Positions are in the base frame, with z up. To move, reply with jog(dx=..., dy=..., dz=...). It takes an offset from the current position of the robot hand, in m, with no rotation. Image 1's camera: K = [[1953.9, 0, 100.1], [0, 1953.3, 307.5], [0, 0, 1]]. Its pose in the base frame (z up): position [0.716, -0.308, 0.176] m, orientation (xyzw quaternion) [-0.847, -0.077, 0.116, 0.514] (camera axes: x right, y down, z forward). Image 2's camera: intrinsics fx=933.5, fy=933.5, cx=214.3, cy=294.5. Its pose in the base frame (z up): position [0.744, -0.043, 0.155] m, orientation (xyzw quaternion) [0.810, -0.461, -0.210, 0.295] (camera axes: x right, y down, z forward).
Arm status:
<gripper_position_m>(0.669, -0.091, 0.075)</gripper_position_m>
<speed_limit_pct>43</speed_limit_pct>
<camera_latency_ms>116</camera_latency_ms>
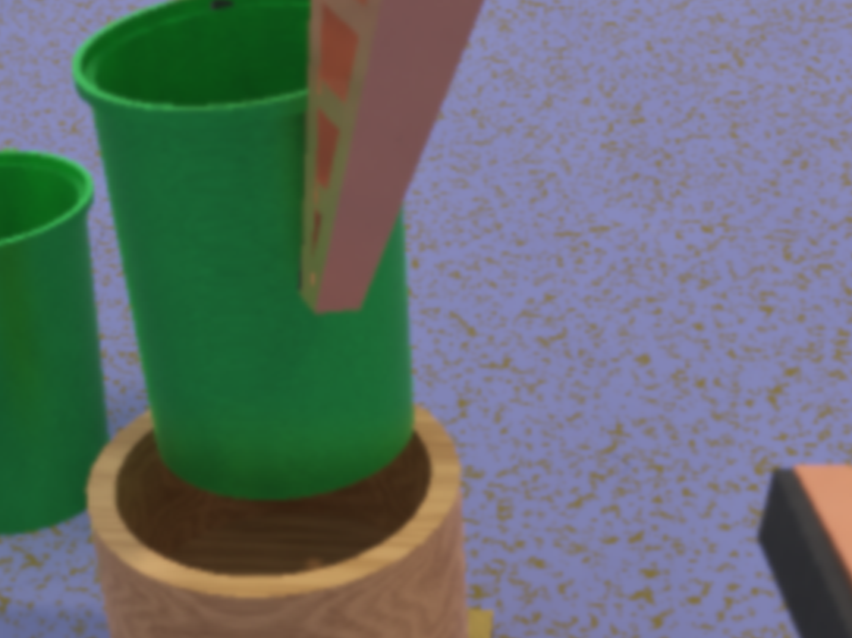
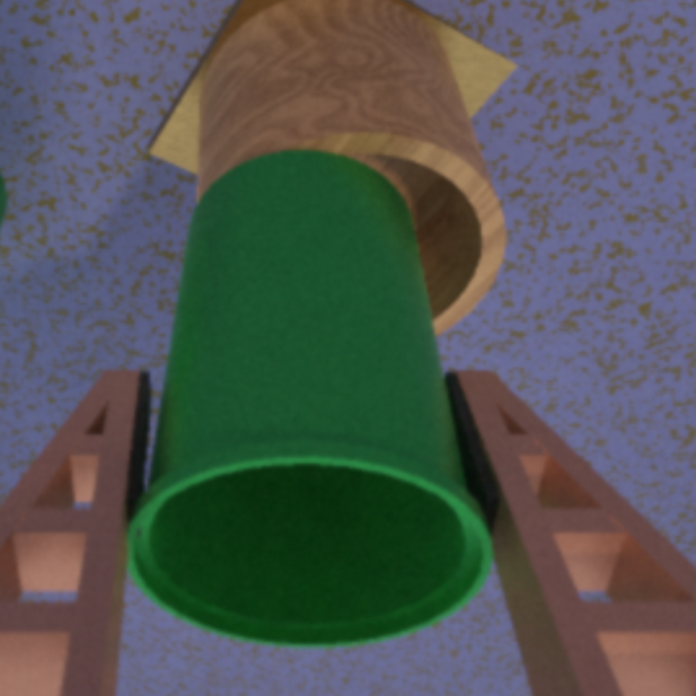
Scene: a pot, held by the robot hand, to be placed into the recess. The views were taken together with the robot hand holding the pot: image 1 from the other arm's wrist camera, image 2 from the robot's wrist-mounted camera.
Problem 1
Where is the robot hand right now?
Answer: (0.669, -0.091, 0.075)
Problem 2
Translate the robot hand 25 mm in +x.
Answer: jog(dx=0.025, dy=0.000, dz=0.000)
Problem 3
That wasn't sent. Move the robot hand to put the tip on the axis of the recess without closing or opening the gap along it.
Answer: jog(dx=0.000, dy=-0.009, dz=-0.001)
